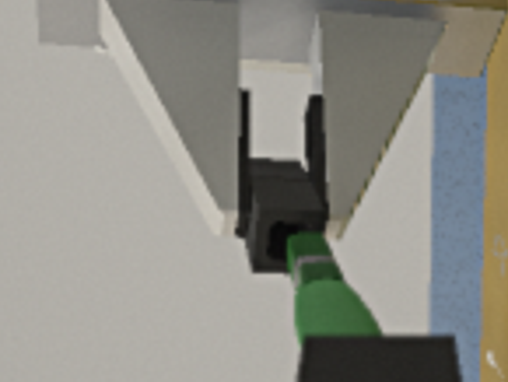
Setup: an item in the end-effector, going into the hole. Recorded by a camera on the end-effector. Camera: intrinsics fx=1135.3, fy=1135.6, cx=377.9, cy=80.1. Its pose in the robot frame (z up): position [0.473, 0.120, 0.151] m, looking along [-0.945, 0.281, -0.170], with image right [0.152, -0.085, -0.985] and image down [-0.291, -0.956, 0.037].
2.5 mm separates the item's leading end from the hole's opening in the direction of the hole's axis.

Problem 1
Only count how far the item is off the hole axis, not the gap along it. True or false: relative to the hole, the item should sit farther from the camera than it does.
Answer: False
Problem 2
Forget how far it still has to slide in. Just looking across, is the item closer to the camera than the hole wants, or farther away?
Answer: farther away
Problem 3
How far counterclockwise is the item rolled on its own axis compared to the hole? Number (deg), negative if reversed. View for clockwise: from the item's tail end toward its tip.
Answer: +6.3
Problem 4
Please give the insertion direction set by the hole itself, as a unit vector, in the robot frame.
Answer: [-0.89, 0.46, 0.02]
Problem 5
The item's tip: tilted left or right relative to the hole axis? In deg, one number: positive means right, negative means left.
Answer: 0.0
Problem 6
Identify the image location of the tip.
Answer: (306, 251)
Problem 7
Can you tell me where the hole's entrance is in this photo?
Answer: (288, 242)
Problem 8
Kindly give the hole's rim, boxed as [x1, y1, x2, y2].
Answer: [265, 220, 311, 262]
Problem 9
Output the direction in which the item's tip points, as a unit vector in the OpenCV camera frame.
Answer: [-0.19, -0.18, 0.97]
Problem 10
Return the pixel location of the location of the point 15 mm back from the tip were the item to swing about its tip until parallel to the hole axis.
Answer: (320, 286)
